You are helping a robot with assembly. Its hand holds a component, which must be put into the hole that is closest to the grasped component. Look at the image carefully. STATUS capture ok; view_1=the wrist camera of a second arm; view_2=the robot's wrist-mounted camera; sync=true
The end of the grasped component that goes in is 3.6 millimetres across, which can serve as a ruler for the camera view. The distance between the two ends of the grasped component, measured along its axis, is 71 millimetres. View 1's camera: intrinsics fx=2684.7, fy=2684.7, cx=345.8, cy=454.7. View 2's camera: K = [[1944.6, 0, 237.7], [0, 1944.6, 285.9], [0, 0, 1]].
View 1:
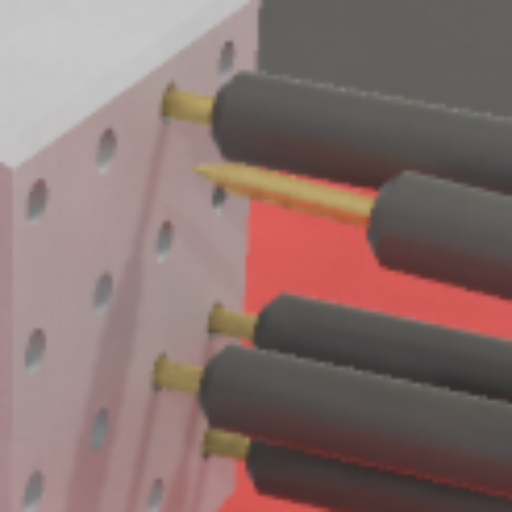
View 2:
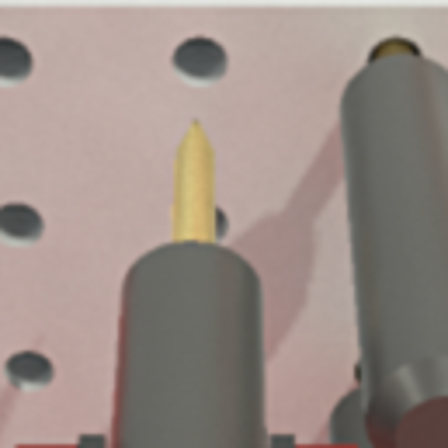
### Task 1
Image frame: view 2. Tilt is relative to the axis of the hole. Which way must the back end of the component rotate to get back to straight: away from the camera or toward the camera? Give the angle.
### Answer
Toward the camera, 3.4°
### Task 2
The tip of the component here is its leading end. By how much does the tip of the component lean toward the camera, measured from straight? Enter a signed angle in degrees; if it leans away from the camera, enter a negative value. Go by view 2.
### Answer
3.4°
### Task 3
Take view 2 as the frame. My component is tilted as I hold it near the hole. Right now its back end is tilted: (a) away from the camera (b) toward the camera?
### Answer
a
